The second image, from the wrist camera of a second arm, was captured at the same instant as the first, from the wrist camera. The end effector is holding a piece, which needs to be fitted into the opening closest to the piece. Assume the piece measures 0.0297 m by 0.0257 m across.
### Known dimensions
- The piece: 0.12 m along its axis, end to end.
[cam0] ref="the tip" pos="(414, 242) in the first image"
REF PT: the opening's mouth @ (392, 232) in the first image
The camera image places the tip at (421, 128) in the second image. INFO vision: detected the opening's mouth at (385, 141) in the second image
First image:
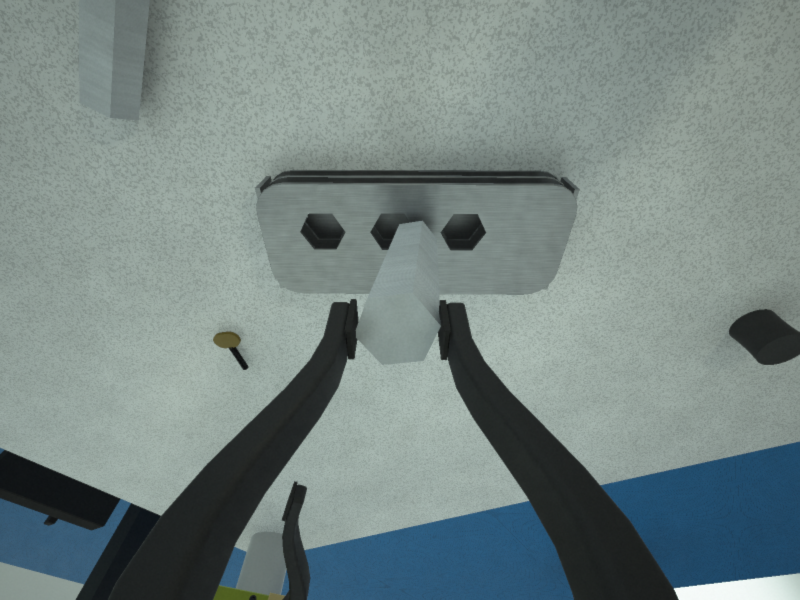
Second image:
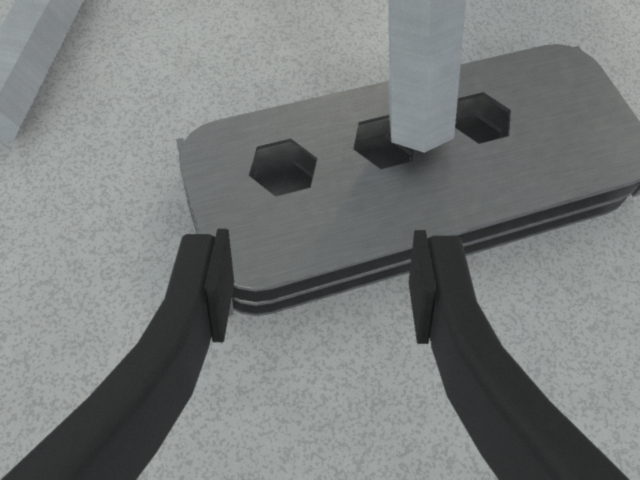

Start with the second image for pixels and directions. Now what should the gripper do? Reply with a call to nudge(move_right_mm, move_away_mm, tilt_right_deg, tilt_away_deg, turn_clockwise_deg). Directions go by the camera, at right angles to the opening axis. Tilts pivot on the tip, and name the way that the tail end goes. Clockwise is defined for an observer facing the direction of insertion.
nudge(-12.9, -5.5, 12, -8, 10)
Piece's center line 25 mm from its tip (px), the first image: (411, 252)
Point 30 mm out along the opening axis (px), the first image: (391, 255)
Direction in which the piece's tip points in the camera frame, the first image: [0.09, -0.41, 0.91]
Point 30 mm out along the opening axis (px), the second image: (397, 94)
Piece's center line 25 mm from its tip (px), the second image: (422, 79)
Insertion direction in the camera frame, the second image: [-0.07, 0.47, 0.88]
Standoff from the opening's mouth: 7.7 mm
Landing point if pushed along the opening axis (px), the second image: (417, 139)
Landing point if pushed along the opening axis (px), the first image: (413, 236)
